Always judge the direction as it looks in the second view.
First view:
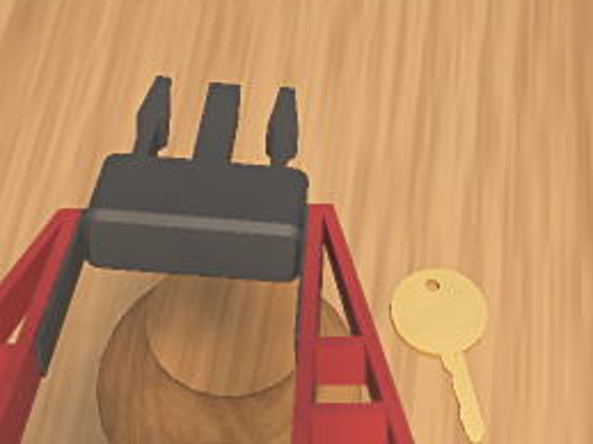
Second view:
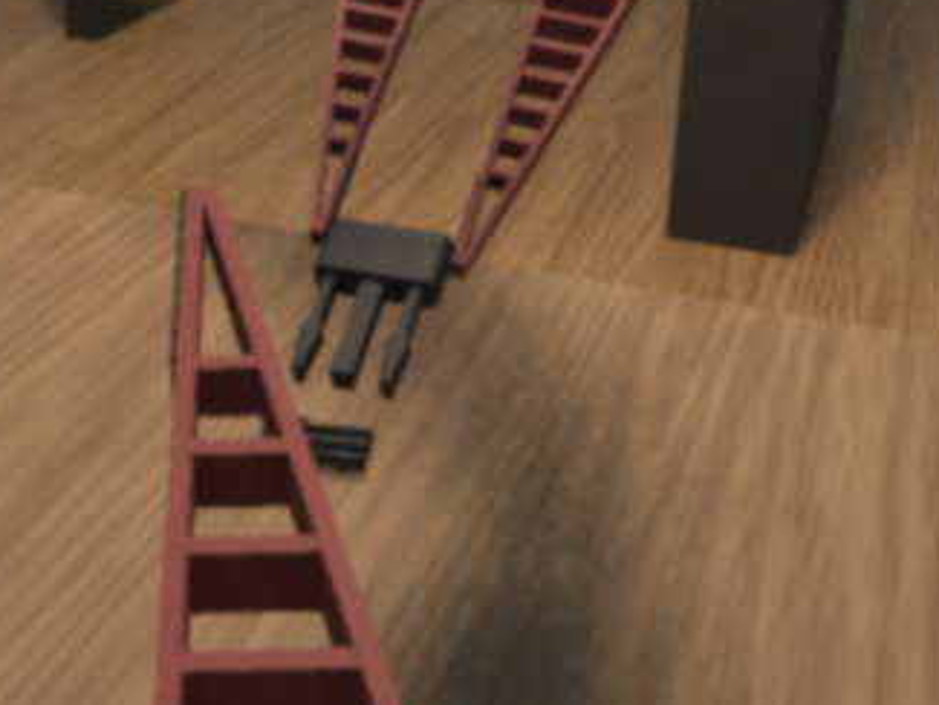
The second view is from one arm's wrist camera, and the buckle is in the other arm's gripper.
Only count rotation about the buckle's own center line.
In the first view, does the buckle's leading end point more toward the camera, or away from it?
away
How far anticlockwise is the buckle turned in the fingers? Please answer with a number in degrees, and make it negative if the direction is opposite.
7
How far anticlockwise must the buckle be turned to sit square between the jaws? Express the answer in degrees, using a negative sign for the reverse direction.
-7
